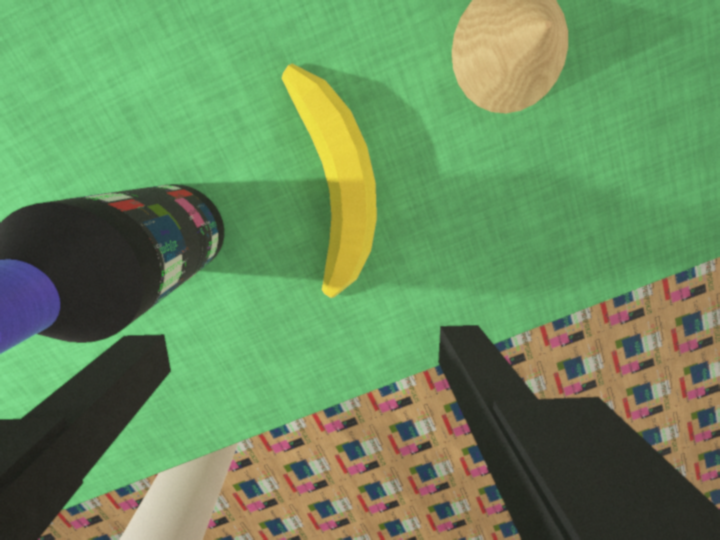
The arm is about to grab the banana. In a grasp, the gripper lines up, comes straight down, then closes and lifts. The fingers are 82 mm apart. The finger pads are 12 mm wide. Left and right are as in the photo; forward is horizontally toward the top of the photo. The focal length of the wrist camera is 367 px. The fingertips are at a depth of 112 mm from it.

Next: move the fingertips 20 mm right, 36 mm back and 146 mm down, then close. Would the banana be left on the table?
Yes.

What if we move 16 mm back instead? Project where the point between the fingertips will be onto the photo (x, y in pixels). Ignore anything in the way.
[307, 391]

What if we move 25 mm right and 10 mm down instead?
[384, 330]

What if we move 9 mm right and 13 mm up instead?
[332, 370]

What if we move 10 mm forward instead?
[304, 316]
